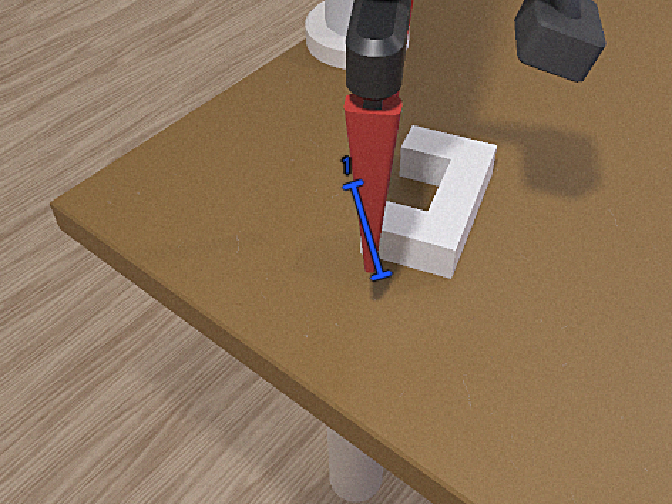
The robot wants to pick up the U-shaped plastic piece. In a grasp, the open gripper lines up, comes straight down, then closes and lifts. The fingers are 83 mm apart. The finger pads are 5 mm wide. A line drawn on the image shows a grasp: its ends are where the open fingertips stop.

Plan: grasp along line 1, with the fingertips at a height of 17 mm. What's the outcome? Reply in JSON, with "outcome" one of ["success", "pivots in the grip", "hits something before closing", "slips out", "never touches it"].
{"outcome": "slips out"}
